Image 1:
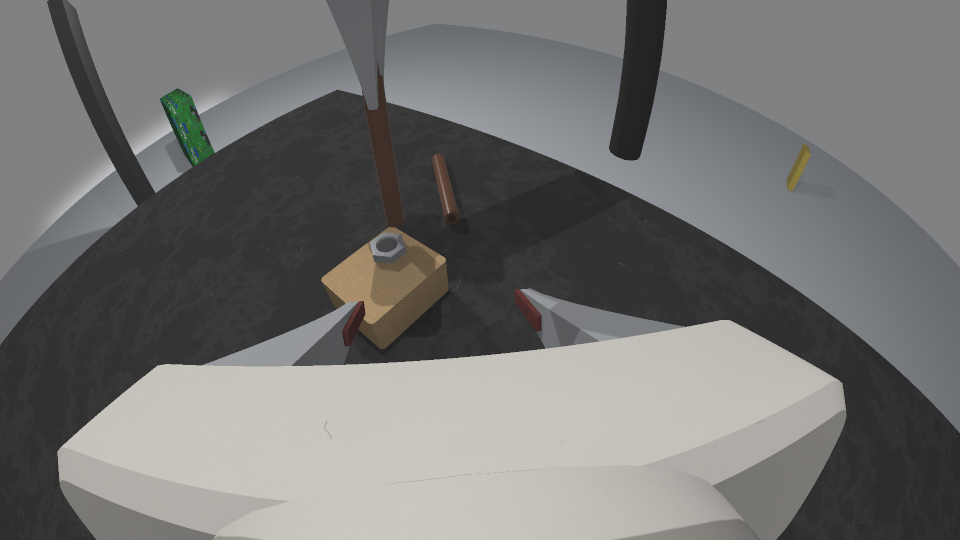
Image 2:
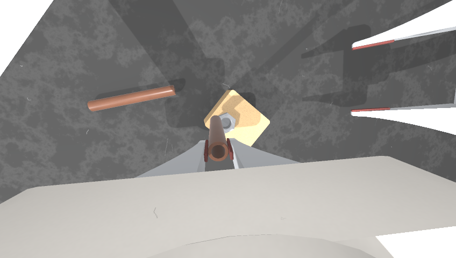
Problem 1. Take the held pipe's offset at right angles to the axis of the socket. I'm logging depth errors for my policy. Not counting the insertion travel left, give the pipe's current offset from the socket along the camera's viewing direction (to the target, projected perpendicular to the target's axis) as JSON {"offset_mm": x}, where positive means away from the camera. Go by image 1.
{"offset_mm": 14.8}

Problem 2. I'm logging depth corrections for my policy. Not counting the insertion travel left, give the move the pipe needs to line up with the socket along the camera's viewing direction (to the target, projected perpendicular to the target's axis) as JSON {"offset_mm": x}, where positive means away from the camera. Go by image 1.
{"offset_mm": -14.8}

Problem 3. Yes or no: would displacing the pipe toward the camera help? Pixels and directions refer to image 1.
Yes

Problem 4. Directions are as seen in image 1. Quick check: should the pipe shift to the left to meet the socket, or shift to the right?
It should shift to the left.

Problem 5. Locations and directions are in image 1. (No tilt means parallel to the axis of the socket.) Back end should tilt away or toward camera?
toward
